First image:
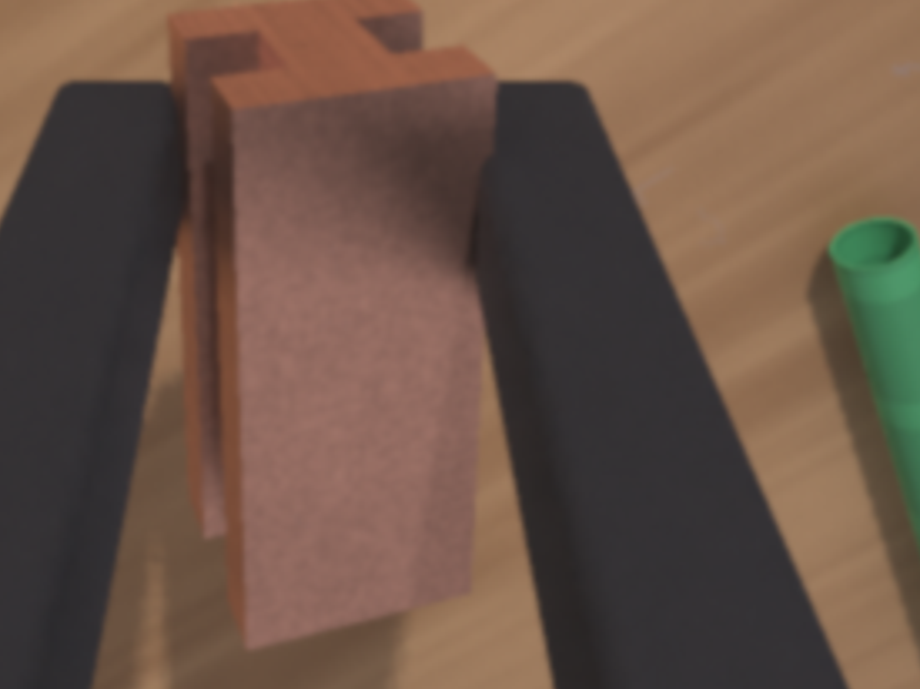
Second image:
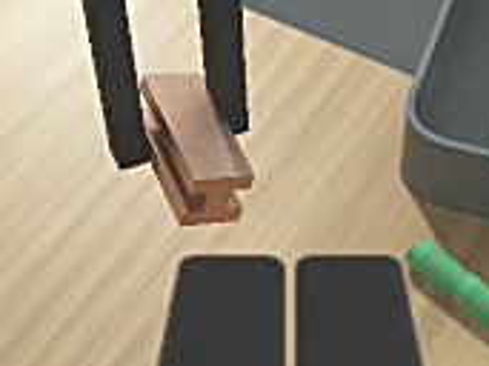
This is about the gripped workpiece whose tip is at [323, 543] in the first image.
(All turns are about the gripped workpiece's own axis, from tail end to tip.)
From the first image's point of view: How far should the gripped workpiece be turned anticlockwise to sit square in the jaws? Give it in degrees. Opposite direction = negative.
-19
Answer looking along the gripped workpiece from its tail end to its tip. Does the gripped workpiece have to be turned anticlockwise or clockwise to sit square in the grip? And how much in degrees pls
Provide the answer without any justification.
Clockwise, 19 degrees
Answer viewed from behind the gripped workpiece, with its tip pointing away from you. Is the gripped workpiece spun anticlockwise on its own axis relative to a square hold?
Yes
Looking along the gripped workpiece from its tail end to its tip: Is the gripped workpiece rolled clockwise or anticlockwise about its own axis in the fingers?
Anticlockwise
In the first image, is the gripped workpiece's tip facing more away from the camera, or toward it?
Away
